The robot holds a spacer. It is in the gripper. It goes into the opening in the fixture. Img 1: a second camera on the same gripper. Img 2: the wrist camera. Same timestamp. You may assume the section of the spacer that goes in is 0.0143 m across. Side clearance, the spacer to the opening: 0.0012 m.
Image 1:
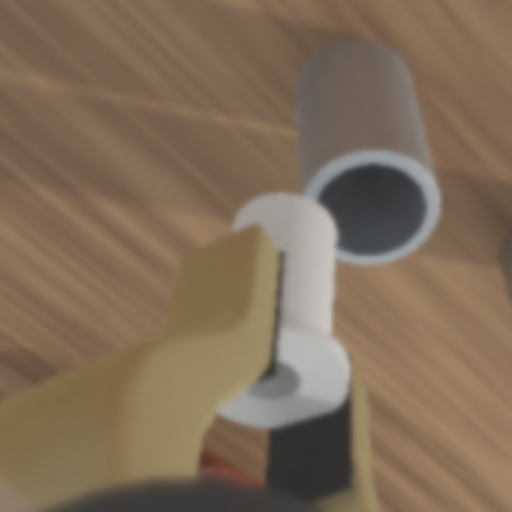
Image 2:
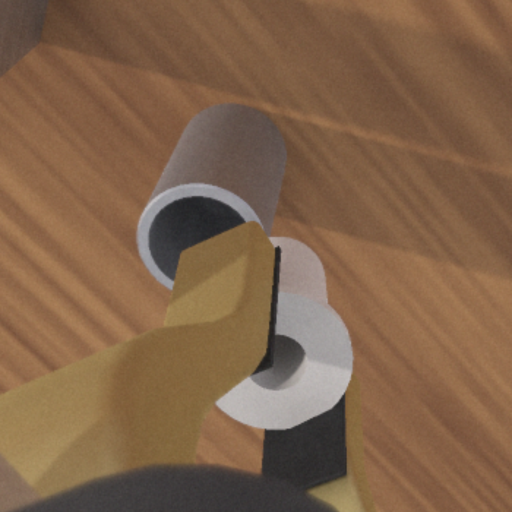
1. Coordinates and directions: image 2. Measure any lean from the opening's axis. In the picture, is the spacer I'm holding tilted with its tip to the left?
Yes
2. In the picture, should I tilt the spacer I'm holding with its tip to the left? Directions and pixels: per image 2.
No
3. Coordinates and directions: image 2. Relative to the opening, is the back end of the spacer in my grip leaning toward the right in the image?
Yes
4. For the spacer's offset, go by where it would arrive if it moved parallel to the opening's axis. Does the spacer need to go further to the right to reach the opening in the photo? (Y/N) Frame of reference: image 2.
N
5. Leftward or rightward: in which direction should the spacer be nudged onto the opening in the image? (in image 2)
Leftward
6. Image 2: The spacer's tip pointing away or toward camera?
away
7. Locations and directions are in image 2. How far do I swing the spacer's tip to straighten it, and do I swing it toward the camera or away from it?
8°, toward the camera
